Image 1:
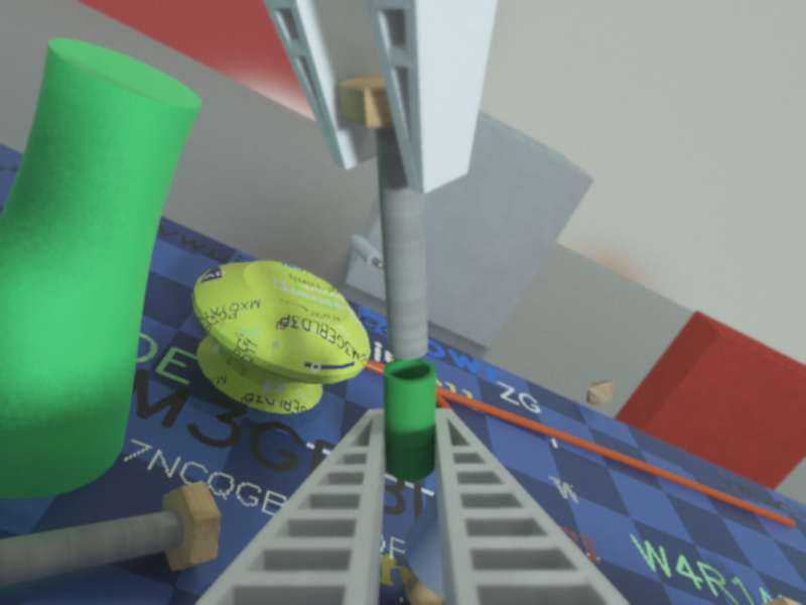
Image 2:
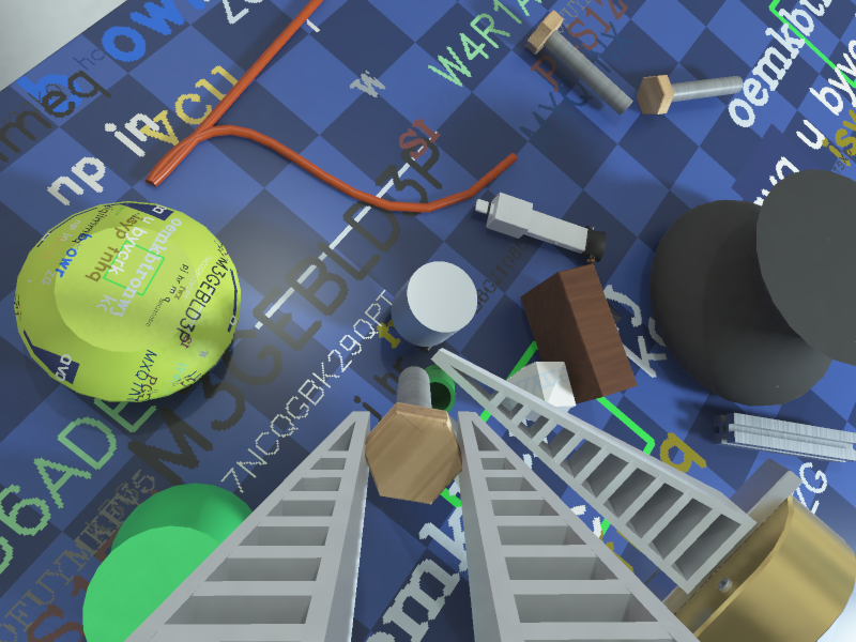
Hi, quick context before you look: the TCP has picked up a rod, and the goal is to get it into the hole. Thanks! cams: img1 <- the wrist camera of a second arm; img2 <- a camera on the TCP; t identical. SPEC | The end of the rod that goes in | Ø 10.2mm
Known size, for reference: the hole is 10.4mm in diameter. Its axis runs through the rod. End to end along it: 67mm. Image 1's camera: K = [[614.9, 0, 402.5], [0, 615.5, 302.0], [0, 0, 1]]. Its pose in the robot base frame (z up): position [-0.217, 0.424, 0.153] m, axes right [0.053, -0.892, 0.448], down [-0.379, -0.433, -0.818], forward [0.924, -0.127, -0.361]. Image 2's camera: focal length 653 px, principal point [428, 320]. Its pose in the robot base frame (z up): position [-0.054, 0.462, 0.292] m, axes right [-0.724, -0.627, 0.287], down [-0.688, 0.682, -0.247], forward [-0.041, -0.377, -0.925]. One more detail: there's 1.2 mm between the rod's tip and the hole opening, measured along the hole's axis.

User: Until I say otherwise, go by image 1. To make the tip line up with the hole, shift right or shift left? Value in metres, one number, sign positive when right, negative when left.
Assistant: 0.0003
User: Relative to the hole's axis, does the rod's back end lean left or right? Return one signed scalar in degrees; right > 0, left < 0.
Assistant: -2
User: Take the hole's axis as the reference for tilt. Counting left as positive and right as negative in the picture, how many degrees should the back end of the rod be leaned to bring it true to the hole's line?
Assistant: -2°
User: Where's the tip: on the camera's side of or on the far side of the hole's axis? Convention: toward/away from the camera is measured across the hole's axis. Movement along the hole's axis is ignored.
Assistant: Far side
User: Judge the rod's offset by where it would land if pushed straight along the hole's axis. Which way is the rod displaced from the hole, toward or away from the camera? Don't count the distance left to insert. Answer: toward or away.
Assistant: away
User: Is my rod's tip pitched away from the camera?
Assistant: Yes.
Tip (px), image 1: [408, 349]
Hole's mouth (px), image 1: [409, 369]
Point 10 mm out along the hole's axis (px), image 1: [409, 333]
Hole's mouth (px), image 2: [435, 397]
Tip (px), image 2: [414, 381]
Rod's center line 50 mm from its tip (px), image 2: [413, 433]
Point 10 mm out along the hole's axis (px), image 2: [434, 404]
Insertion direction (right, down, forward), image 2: [0.03, -0.09, 1.00]
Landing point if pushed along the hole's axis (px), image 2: [414, 380]
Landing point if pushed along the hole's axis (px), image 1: [408, 353]
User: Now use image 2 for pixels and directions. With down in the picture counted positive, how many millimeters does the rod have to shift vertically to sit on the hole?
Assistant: 5.7 mm
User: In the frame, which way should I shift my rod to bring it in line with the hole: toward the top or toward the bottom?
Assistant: bottom
